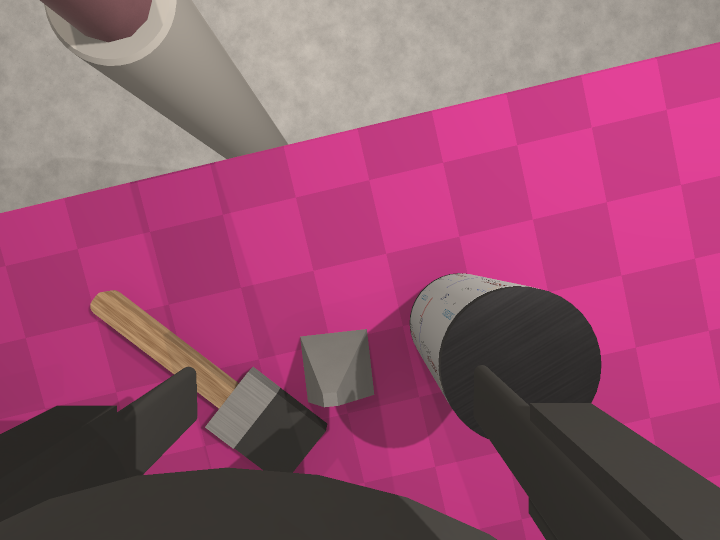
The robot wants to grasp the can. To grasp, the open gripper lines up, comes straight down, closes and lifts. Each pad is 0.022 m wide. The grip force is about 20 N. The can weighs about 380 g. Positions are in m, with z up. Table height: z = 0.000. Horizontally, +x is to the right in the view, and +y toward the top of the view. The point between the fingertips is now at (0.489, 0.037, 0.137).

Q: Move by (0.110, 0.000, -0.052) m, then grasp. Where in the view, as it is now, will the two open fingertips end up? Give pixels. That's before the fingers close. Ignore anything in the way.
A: (450, 357) and (653, 356)

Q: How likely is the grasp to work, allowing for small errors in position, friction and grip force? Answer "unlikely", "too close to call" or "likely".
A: unlikely

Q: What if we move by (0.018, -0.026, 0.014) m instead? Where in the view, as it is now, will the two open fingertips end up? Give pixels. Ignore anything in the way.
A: (232, 481) and (534, 479)

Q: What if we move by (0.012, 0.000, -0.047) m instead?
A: (259, 359) and (468, 358)

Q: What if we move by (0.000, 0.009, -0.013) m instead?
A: (210, 361) and (464, 359)
